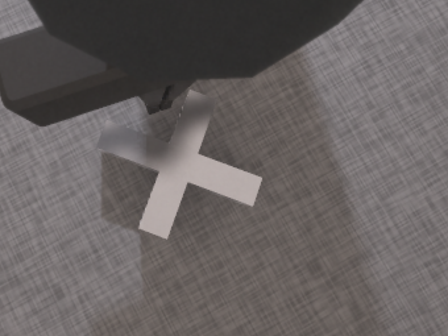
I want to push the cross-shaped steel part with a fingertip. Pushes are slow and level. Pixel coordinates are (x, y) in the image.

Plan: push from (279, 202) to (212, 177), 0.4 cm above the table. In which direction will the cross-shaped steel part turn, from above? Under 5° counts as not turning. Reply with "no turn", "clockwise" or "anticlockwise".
no turn
